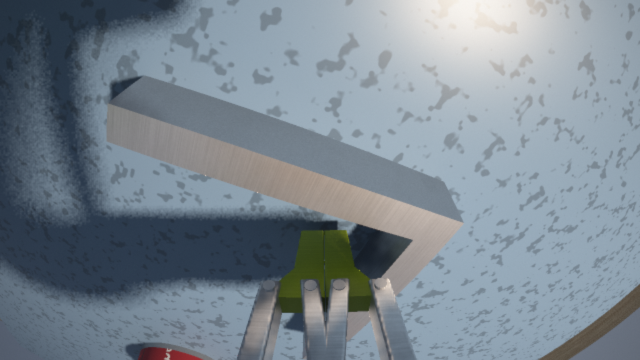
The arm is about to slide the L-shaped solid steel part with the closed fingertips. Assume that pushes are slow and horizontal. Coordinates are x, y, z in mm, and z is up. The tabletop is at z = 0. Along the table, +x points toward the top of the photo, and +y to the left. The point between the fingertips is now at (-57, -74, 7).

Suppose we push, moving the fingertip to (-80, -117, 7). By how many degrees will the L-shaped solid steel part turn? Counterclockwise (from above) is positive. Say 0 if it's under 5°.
0

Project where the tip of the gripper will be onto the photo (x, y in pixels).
(409, 267)
